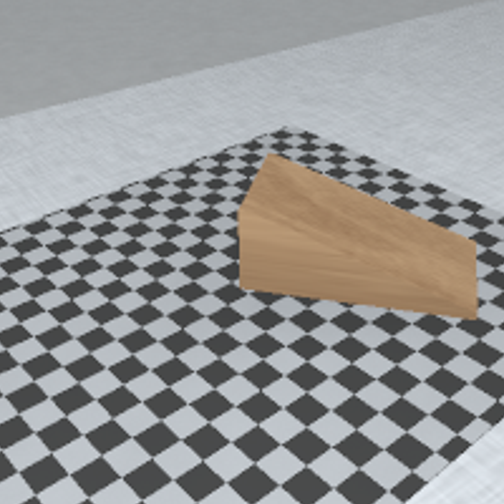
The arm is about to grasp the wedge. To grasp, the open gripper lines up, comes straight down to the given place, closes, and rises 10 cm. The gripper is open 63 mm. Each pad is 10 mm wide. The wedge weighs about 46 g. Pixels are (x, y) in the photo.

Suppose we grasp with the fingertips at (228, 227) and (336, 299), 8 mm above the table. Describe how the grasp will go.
It slips out as the fingers close.
